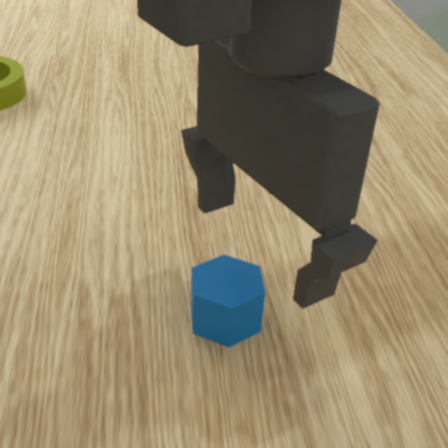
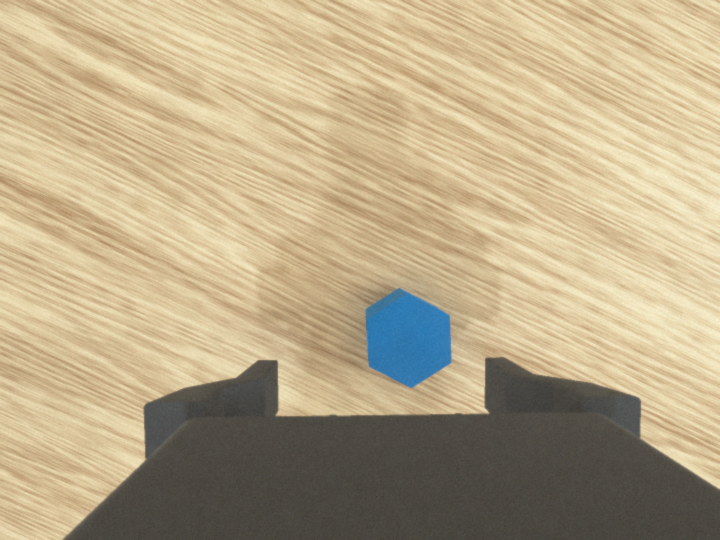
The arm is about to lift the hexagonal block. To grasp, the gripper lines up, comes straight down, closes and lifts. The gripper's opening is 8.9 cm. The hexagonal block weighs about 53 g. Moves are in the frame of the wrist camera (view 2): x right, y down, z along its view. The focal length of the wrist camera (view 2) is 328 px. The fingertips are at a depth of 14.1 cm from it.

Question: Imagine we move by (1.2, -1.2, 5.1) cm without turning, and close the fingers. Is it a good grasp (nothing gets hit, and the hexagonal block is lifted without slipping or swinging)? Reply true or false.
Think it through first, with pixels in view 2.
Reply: Open fingertips: (320, 334) and (472, 332)
Their height above the table: 1.8 cm
Way in: clear.
The fingers overlap it by 1.6 cm from their tips.
Width at the pads: 4.3 cm
Once gripped, the pads press on it head-on.
Weight: about 53 g
Center of mass: (404, 333), 0.0 cm horizontally from the middle of where it's gripped
The pads can hold that.
Answer: true

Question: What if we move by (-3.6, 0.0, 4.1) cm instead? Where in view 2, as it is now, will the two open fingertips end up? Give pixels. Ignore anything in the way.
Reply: (231, 359) and (391, 358)

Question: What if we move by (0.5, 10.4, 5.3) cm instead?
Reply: (309, 531) and (459, 528)

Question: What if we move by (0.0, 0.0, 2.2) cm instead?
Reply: (288, 370) and (467, 368)

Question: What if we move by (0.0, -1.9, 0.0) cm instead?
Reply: (278, 341) and (484, 339)
